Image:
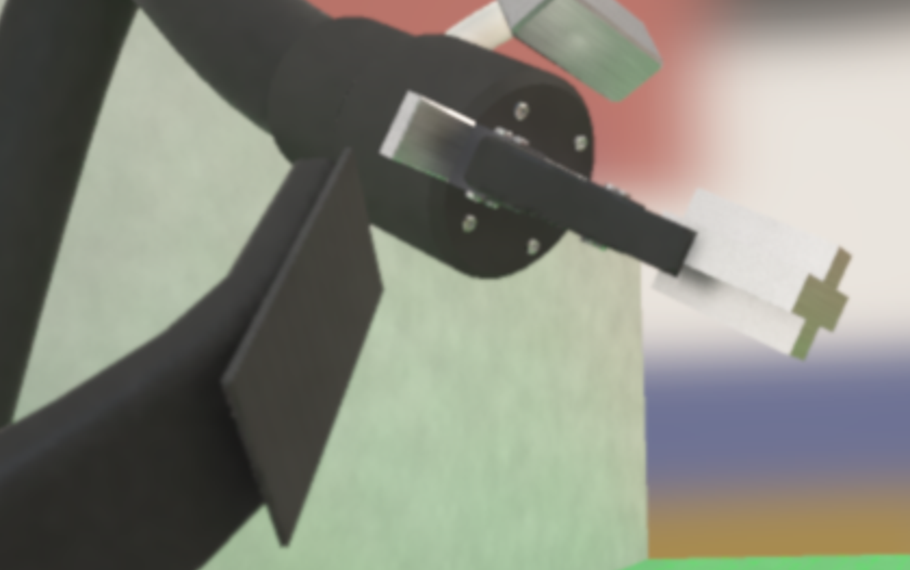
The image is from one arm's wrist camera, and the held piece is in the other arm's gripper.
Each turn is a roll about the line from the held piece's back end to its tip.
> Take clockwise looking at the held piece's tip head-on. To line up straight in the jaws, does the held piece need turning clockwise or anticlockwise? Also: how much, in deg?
1° anticlockwise
